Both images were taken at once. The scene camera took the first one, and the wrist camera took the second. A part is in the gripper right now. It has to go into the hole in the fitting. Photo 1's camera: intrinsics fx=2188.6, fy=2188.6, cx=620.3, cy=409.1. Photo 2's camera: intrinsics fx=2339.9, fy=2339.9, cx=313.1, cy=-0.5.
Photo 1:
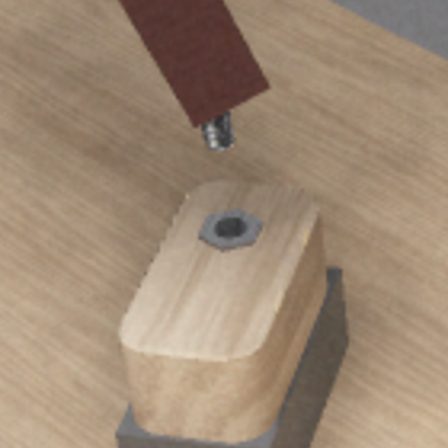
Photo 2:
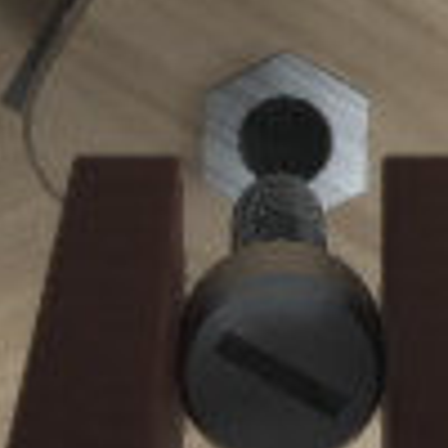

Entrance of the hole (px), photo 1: (230, 227)
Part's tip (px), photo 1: (220, 142)
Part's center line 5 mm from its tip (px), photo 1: (217, 127)
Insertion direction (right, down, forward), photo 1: [-0.01, 0.75, 0.66]
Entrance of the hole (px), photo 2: (285, 142)
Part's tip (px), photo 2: (278, 216)
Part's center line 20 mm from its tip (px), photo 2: (279, 298)
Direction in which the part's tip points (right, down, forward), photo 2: [-0.02, -0.23, 0.97]
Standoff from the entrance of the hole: 28 mm
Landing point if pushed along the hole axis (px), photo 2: (282, 139)
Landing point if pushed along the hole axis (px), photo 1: (231, 226)
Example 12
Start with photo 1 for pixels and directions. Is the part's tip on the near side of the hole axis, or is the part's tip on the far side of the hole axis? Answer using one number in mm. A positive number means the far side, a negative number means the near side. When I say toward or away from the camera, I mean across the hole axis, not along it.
0
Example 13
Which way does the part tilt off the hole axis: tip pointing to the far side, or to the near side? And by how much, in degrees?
2° to the far side
